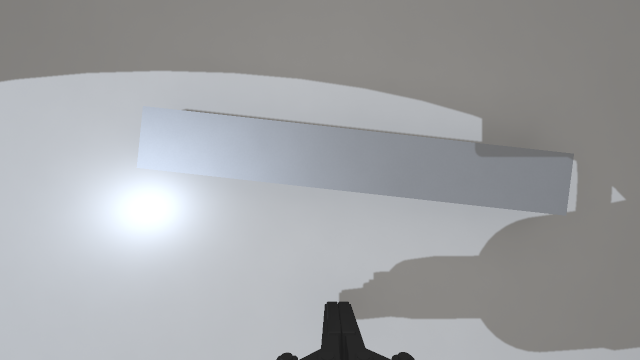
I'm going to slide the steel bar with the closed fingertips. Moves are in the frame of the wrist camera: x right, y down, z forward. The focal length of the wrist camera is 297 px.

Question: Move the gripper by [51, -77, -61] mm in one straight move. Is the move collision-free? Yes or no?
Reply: Yes
